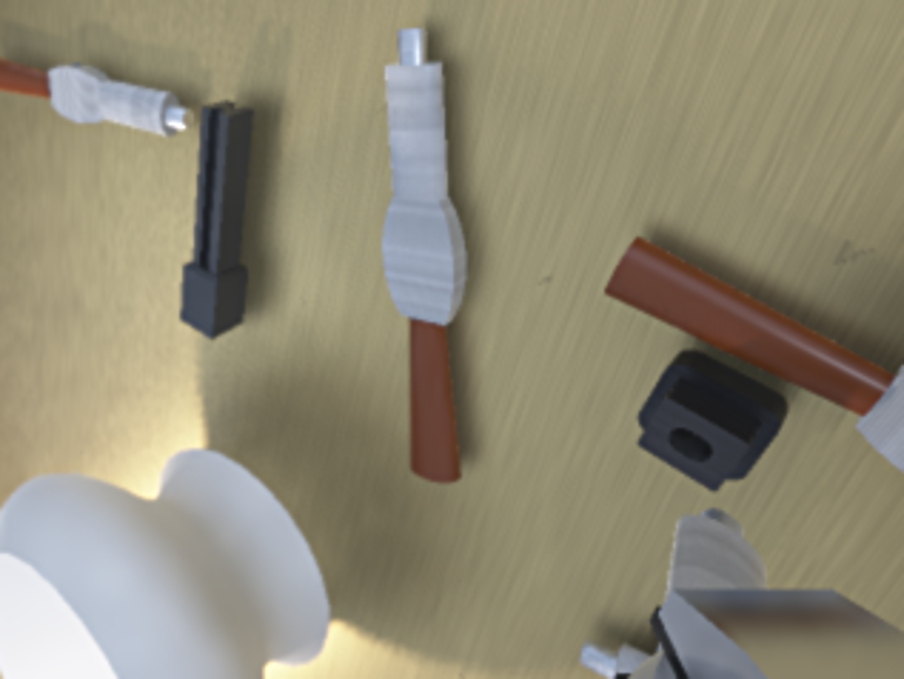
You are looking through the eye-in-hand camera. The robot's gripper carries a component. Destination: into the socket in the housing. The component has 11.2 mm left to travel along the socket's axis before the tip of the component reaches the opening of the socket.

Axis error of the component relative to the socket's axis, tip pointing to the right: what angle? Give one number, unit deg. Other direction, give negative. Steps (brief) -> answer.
Tip at (721, 525)
10 mm back along its center line: (719, 572)
If it were straight, that would be at (697, 573)
The difference has a component of 18.4 px to the right
At about 11.71 px/mm, that's 18.4 / 11.71 = 1.6 mm
Its back end leans asin(1.6 / 10) = 9° that way, so its tip points to the left
Answer: -9

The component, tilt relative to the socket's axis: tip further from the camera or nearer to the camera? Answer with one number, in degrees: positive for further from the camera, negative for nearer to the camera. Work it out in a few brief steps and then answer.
Tip at (721, 525)
10 mm back along its center line: (719, 572)
If it were straight, that would be at (697, 573)
The difference has a component of 11.0 px nearer to the camera
At about 7.05 px/mm, that's 11.0 / 7.05 = 1.6 mm
Its back end leans asin(1.6 / 10) = 9° that way, so its tip points further from the camera
Answer: 9

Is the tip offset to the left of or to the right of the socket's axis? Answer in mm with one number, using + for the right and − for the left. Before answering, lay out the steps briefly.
Tip at (721, 525), socket at (690, 444)
Gap along the axis ≈ 11.2 mm
Pushed straight in, it lands at (745, 478)
Its miss has a component of 65.0 px to the right
Scale that way ≈ 9.52 px/mm
Offset = 65.0 / 9.52 = 6.8 mm
Answer: 6.8

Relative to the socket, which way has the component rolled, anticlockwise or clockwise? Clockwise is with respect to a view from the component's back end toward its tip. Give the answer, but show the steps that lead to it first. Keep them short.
Across its tip, its midline runs from (704, 510) to (740, 540)
Matched to the socket, that would run from (700, 513) to (743, 537)
So it's rolled about 15° clockwise
Answer: clockwise

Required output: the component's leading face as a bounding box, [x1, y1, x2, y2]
[700, 507, 744, 542]

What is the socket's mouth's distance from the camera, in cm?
12.6 cm

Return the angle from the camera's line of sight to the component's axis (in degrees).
30°
